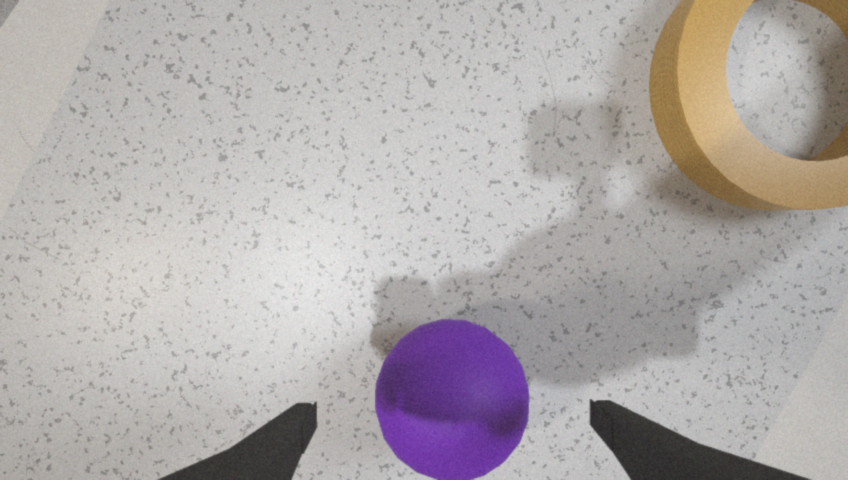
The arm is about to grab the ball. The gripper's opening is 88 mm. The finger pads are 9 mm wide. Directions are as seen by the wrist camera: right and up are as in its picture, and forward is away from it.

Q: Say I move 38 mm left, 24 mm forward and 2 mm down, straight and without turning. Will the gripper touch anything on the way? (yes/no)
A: yes
